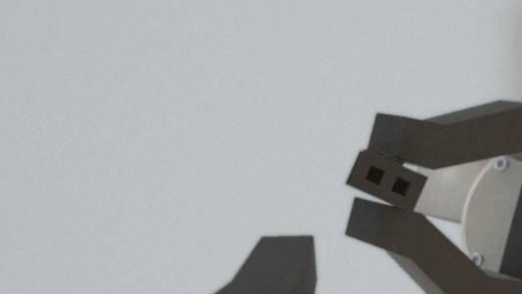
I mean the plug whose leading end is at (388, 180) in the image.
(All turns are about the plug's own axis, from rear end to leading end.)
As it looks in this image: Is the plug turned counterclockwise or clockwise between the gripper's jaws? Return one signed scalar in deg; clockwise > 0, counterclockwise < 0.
+9
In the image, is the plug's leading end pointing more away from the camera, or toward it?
toward
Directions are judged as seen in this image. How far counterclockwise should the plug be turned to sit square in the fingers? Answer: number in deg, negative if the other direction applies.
+9
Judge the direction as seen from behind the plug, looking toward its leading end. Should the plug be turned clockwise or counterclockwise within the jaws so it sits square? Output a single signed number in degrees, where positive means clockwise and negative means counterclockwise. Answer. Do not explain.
+9
